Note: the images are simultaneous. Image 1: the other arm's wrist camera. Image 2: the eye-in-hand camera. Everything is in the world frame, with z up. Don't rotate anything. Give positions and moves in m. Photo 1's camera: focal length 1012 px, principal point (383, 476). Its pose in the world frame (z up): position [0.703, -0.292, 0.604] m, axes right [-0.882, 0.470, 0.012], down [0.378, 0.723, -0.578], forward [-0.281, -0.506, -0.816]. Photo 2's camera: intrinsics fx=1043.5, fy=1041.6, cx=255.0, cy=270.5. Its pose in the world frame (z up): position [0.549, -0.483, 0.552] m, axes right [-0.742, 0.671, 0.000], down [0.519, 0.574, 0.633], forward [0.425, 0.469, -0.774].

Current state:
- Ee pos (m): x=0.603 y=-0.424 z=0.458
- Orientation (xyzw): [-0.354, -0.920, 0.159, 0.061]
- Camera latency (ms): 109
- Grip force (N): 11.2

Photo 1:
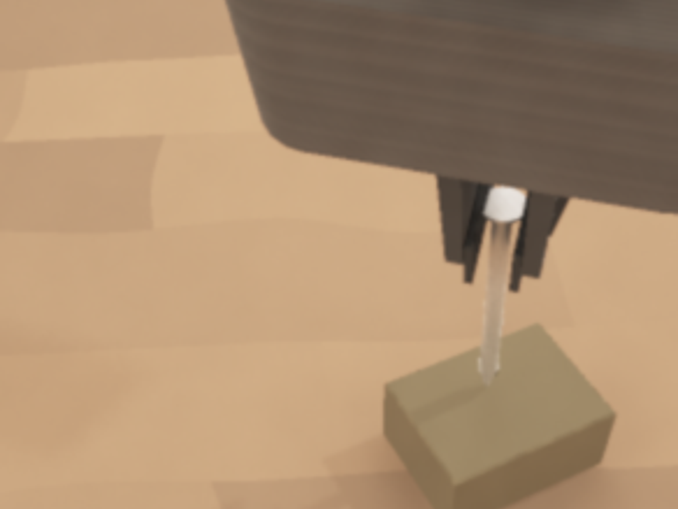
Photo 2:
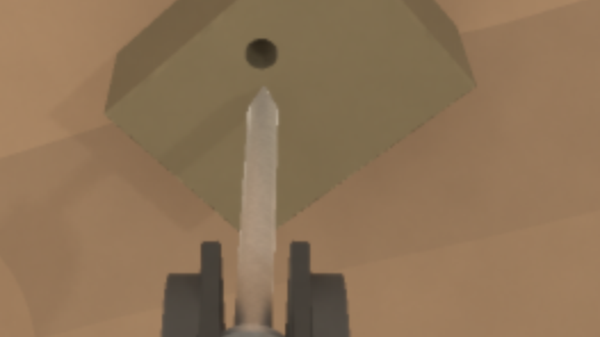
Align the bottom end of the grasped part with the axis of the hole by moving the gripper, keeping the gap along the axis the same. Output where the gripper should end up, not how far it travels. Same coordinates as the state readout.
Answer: x=0.600 y=-0.428 z=0.458
